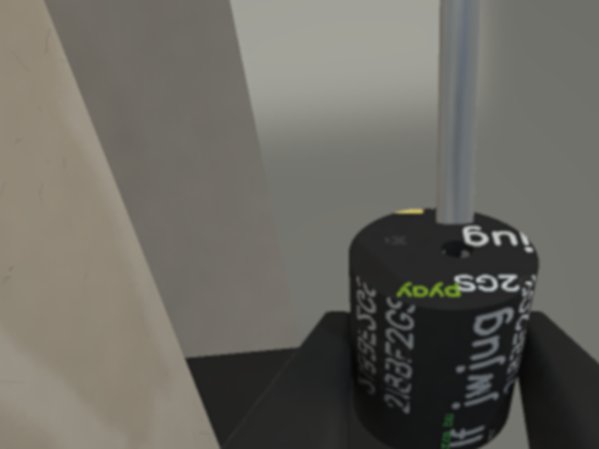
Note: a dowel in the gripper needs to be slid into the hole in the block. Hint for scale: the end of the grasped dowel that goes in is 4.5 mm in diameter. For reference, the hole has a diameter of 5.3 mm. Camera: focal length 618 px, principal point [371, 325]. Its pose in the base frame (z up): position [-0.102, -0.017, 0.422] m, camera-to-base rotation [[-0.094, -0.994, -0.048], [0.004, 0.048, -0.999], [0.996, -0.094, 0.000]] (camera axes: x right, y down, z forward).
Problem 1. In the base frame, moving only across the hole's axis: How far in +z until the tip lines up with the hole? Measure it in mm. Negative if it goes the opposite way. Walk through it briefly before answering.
Move right ≈ 0.7 mm, along [-0.18, 0.13, 0.97]
Move away from the camera ≈ 18.1 mm, along [0.56, -0.80, 0.21]
z: 0.7 × 0.97 + 18.1 × 0.21 = 4.5 mm
Answer: 4.5

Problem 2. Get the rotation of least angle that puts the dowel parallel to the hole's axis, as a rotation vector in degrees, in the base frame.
[-2, -1, 22]

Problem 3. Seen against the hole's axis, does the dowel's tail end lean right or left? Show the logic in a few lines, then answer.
Tip at [454, 221]
20 mm back along its center line: [458, 44]
If it were straight, that would be at [470, 49]
The difference has a component of 13.5 px left
At about 9.32 px/mm, that's 13.5 / 9.32 = 1.4 mm
Its tail end leans asin(1.4 / 20) = 4° that way, so its tip points right
Answer: left

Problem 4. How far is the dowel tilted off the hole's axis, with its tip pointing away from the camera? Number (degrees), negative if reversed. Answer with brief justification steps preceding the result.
If it were straight, the dowel would be seen about 61° from end-on
It's seen about 82° from end-on
Its tail end leans 82 - 61 = 21° away from the camera, so its tip points towards the camera
Answer: -21

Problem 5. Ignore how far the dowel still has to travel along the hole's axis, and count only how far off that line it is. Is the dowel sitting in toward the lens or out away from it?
in
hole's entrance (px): [457, 248]
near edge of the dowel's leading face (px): [453, 223]
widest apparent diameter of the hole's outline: 33 px
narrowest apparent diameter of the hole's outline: 17 px
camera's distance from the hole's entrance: 10.1 cm
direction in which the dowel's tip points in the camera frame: [0.02, 0.96, 0.29]
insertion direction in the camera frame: [0.00, 0.78, 0.63]
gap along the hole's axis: 14.9 mm
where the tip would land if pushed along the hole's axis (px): [445, 317]
